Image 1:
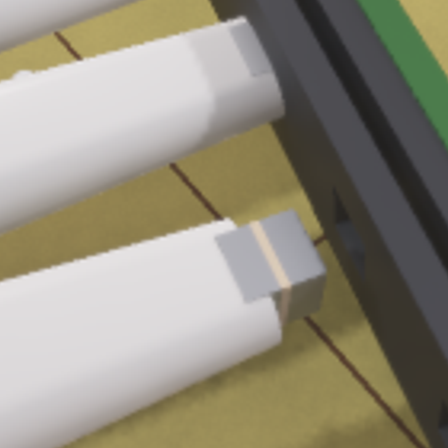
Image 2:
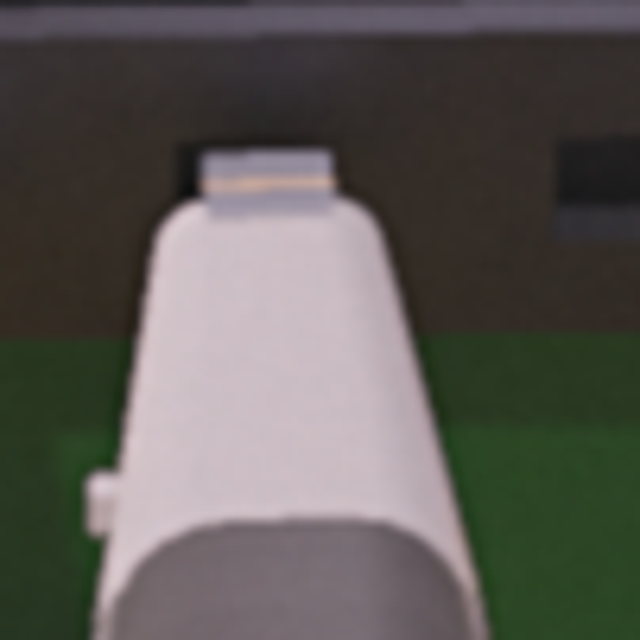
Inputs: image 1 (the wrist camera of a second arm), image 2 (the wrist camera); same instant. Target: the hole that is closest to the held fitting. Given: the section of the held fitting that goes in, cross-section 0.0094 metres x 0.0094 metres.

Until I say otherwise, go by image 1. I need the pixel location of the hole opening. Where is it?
(349,235)
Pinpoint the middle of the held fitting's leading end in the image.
(308,259)
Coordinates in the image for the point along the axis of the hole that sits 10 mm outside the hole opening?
(275,264)
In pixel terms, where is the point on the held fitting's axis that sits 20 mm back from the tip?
(149,318)
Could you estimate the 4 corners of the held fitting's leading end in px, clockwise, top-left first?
(295,210), (327,270), (320,307), (290,249)
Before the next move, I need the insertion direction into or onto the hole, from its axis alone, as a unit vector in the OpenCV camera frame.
[0.91, -0.33, 0.23]
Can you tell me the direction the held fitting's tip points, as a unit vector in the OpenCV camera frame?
[0.89, -0.29, 0.36]
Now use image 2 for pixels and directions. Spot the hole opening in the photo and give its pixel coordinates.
(236,193)
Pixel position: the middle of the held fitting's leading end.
(266,208)
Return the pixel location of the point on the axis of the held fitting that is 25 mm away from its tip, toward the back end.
(276,381)
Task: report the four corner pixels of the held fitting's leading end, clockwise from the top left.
(208,156), (324,153), (324,259), (209,262)
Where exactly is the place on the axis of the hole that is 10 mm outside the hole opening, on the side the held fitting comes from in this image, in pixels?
(232,269)
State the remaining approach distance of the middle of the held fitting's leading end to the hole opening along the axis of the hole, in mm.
7 mm
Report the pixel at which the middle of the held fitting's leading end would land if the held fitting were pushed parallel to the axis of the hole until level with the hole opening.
(268,160)
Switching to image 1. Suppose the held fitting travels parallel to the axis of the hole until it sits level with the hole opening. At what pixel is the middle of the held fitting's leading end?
(357,240)
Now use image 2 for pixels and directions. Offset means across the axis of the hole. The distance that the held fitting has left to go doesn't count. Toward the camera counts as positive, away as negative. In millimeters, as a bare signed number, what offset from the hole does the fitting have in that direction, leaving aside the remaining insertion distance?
3
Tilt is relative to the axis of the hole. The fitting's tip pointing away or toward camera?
away
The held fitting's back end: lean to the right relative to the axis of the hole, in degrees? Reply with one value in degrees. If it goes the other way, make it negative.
2.2
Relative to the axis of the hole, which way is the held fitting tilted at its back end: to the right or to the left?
right
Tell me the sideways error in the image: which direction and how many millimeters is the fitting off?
Right, 2 mm
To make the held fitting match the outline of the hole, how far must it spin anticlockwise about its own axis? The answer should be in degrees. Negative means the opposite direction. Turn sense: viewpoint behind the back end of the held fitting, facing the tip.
0.9
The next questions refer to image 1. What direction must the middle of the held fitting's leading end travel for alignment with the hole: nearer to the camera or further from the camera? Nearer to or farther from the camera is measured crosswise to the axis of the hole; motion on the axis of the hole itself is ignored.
further
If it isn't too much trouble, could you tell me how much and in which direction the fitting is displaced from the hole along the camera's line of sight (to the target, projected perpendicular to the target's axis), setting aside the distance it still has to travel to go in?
4 mm toward the camera
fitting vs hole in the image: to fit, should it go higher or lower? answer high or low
high
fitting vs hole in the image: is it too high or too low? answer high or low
low
